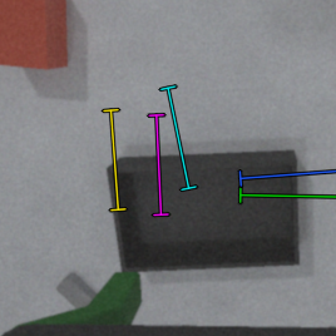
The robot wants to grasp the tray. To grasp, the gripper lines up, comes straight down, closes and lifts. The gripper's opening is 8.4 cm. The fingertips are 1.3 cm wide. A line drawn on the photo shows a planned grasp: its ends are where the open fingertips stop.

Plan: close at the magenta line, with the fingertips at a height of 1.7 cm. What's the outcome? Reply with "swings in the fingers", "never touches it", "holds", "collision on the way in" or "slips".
holds
